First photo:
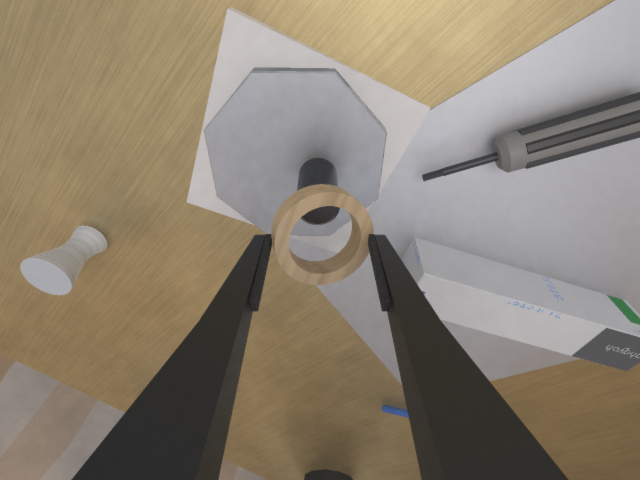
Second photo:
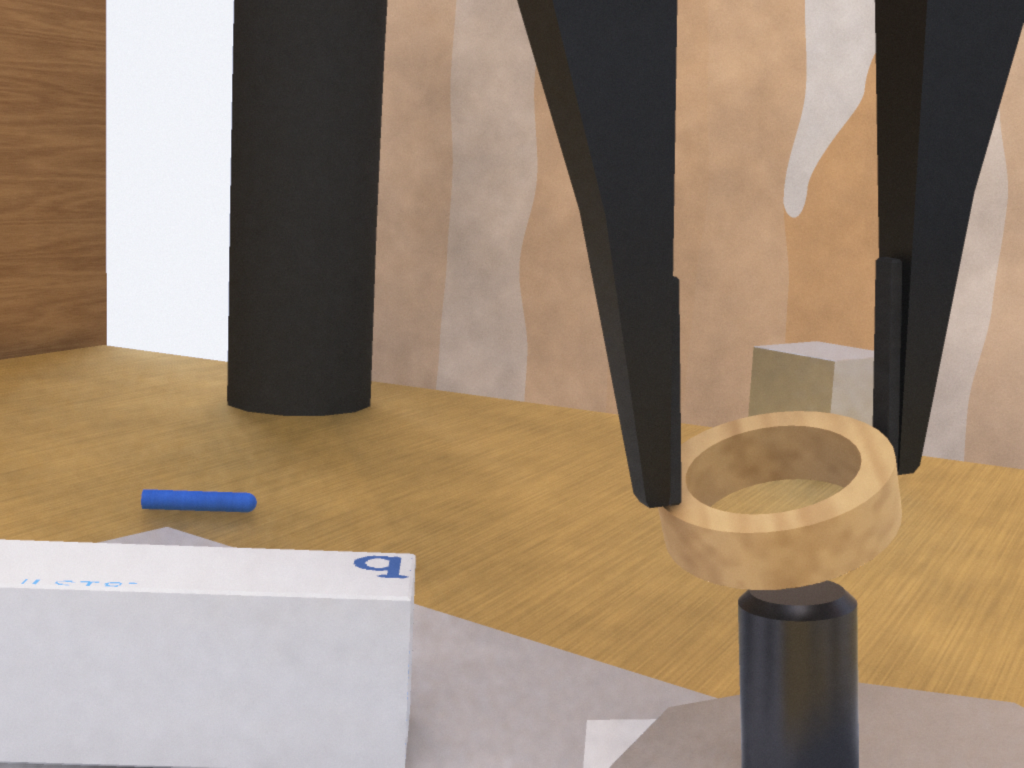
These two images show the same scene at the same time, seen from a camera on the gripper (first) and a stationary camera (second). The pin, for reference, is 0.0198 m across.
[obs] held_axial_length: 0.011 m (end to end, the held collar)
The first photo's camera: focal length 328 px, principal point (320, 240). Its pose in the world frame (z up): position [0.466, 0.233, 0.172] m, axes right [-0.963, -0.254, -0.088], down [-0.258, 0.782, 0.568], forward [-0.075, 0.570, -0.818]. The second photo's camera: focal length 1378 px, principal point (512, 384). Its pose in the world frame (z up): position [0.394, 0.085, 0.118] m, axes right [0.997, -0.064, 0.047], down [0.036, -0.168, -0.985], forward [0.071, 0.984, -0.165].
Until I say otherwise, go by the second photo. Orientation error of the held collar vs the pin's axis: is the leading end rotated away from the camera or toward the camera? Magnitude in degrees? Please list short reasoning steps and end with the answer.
If it were straight, the held collar would be seen about 75° from end-on
It's seen about 58° from end-on
Its back end leans 75 - 58 = 17° toward the camera, so its leading end points away from the camera
Answer: Away, 17 degrees

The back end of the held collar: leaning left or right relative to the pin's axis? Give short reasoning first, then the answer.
Leading end at (781, 523)
10 mm back along its center line: (772, 472)
If it were straight, that would be at (780, 465)
The difference has a component of 7.2 px left
At about 6.08 px/mm, that's 7.2 / 6.08 = 1.2 mm
Its back end leans asin(1.2 / 10) = 7° that way, so its leading end points right
Answer: Left

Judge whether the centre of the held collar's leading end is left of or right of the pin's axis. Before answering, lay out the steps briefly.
Leading end at (781, 523), pin at (796, 590)
Gap along the axis ≈ 10.9 mm
Pushed straight on, it lands at (782, 584)
Its miss has a component of 14.6 px left
Scale that way ≈ 6.01 px/mm
Offset = 14.6 / 6.01 = 2.4 mm
Answer: Left

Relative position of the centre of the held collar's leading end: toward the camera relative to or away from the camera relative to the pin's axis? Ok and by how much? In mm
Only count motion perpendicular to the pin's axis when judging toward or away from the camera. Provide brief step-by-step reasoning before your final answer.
The second photo: leading end at (781, 523), pin at (796, 590)
The first photo: leading end at (319, 230), pin at (317, 209)
Let g be the gap along the axis, d the offset away from the second photo's camera, and s the offset to the right in the second photo
s ≈ -2.4 mm
In the second photo it looks 11.3 mm out along the axis: 0.95 g + 0.31 d = 11.3
In the first photo it looks 8.9 mm out along the axis: 0.52 g + 0.75 d - 0.41 s = 8.9
Solving: g = 10.9 mm, d = 3.0 mm
Answer: Away, 3.0 mm
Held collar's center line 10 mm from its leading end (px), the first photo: (325, 240)
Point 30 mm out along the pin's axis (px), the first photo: (317, 252)
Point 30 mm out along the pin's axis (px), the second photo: (794, 415)
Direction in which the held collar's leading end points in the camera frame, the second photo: [0.22, 0.89, 0.40]
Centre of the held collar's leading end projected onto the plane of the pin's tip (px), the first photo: (319, 216)

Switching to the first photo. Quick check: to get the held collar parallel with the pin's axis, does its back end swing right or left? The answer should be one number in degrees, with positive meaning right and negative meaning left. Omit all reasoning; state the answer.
-14

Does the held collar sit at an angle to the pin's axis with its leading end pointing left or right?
Left
